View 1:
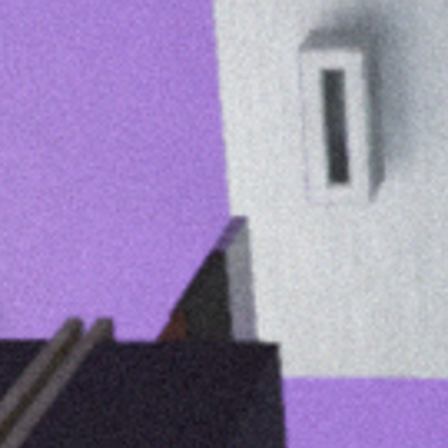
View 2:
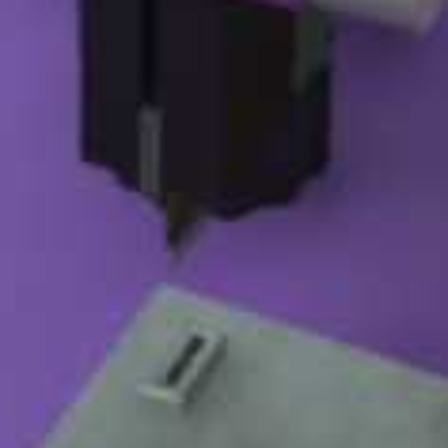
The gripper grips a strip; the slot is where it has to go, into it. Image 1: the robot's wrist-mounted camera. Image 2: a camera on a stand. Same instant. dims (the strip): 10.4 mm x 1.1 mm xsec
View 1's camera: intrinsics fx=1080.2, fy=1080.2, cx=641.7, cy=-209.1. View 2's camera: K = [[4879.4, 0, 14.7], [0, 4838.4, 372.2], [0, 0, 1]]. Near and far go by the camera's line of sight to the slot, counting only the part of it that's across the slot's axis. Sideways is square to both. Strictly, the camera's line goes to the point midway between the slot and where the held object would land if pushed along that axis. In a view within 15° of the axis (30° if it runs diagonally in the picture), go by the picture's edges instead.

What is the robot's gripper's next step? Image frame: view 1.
It's lined up and straight, so guide it straight in.
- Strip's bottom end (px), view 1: [246, 282]
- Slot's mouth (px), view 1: [334, 128]
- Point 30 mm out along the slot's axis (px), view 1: [196, 367]
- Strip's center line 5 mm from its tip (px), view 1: [217, 331]
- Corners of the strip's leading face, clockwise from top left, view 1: [232, 215], [248, 215], [258, 347], [243, 347]
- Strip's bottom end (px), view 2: [185, 247]
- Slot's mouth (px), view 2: [185, 359]
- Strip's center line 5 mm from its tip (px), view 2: [186, 220]
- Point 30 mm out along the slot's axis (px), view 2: [186, 202]
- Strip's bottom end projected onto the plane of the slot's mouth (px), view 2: [185, 359]
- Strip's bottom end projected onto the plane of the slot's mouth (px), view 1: [334, 128]
